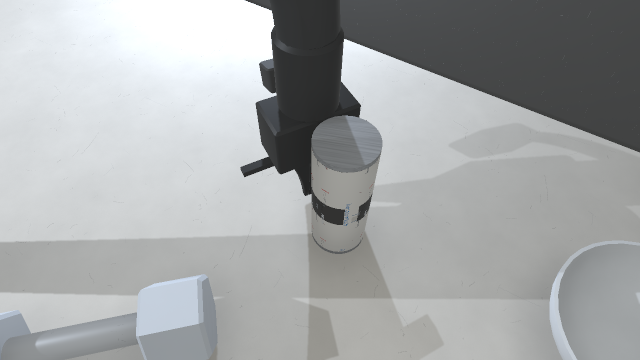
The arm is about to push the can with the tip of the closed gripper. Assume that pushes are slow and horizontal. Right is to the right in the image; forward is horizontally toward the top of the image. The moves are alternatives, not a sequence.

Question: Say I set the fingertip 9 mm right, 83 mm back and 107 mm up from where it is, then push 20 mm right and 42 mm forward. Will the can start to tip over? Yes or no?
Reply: Yes

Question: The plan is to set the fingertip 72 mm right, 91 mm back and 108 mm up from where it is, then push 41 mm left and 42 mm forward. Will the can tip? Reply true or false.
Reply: true
